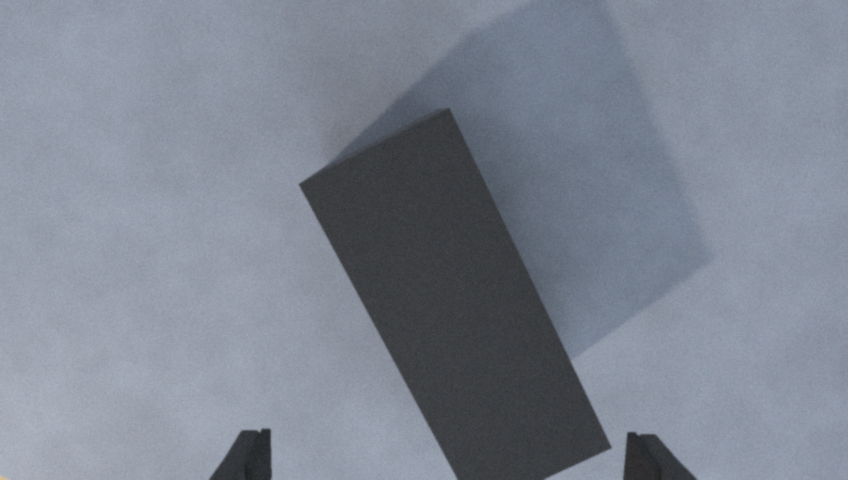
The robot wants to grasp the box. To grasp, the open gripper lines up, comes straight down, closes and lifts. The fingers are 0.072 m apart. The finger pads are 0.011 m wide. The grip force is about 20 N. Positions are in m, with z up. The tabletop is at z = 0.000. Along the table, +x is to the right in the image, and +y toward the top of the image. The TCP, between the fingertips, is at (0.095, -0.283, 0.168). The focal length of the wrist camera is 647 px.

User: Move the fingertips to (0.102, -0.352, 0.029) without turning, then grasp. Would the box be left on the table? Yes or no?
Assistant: Yes

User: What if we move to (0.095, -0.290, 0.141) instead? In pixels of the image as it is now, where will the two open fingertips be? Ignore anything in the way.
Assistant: (295, 420) and (587, 423)
